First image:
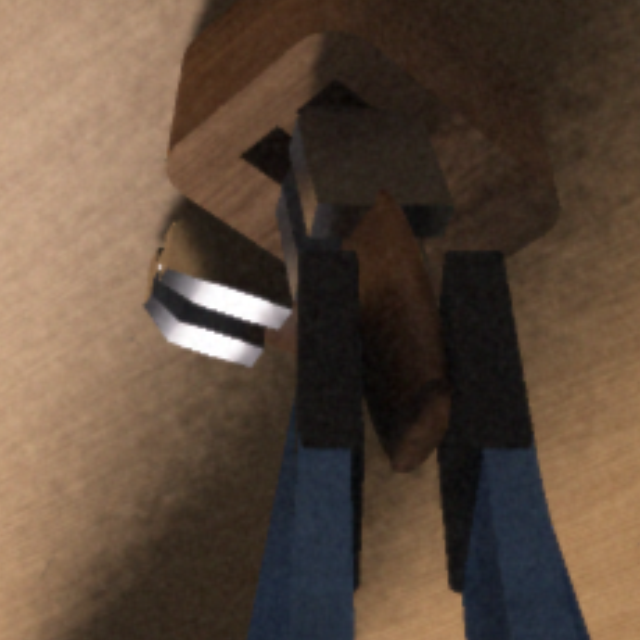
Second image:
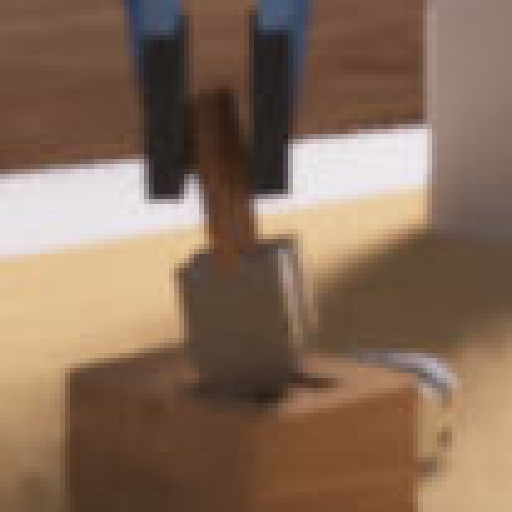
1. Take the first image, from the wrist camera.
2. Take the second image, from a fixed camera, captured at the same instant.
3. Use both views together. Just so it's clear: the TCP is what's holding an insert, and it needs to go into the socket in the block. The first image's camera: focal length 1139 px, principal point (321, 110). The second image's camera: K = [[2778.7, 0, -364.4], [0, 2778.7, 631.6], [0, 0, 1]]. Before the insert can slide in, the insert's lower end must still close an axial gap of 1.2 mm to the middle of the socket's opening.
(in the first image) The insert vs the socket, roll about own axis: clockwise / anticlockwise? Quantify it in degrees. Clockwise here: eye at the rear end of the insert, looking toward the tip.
anticlockwise, 34°
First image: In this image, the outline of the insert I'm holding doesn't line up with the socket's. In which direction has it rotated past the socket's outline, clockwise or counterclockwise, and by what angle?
Counterclockwise, 34°.
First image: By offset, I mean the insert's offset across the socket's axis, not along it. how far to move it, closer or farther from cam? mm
farther, 4 mm
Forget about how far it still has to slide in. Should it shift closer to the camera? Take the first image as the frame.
No
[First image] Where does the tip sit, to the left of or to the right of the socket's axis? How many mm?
0 mm
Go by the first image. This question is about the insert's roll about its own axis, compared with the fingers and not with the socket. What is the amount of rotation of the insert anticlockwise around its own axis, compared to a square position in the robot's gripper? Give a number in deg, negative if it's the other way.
-11
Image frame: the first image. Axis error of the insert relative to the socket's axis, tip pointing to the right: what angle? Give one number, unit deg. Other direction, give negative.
-10
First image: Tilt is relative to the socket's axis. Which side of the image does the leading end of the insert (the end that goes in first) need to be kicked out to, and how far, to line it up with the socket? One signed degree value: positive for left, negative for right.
-10°
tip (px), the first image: (339, 137)
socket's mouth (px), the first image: (336, 155)
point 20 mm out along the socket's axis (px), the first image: (337, 257)
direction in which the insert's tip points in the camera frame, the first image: [-0.17, -0.63, 0.75]
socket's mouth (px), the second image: (263, 384)
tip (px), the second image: (261, 383)
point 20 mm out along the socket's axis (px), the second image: (264, 265)
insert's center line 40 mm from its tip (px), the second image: (217, 144)
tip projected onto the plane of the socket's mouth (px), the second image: (261, 390)
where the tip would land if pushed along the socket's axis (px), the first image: (339, 132)
